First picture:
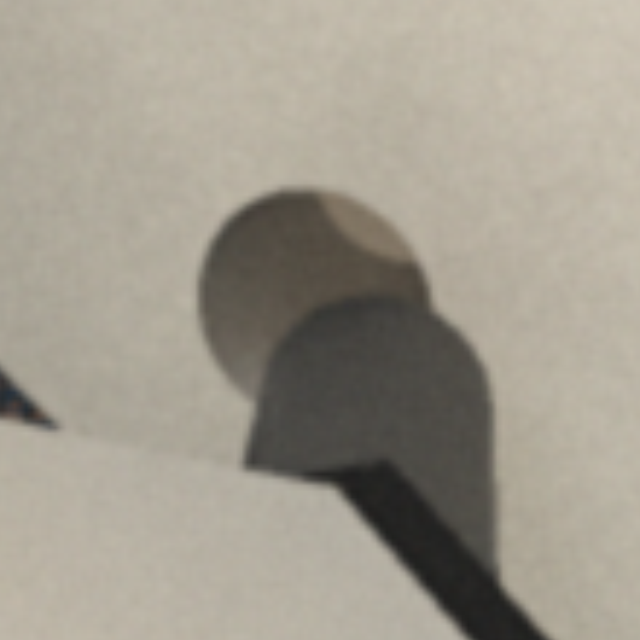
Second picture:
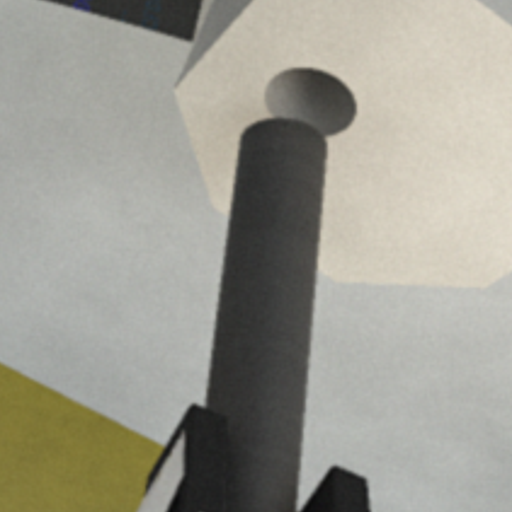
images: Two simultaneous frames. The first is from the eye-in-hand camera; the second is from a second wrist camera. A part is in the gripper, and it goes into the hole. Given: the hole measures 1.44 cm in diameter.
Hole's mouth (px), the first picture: (314, 310)
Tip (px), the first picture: (376, 414)
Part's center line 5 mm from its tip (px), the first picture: (373, 442)
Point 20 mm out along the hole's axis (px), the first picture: (228, 452)
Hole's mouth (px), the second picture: (310, 103)
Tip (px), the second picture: (283, 145)
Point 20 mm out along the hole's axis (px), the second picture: (282, 194)
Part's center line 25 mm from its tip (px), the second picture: (268, 283)
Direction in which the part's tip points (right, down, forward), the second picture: [0.07, -0.91, 0.40]
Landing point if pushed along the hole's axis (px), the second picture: (290, 125)
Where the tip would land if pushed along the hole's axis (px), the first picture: (392, 382)
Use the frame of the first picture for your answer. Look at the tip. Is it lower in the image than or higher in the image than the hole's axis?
Lower
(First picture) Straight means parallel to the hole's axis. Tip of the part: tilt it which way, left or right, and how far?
11° to the right
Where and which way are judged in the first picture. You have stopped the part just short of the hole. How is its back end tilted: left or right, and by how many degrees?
Right, 11°
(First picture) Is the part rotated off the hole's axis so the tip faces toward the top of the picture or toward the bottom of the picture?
Down
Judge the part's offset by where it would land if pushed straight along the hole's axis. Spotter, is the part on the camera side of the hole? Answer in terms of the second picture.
No
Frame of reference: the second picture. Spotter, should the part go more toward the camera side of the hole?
Yes
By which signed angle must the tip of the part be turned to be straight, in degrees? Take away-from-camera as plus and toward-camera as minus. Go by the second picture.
+7°
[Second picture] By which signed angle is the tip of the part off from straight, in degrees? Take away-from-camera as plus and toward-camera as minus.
-7°
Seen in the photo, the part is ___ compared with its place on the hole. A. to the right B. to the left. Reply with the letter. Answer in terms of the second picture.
B
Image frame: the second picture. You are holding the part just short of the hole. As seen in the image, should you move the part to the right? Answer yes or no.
Yes
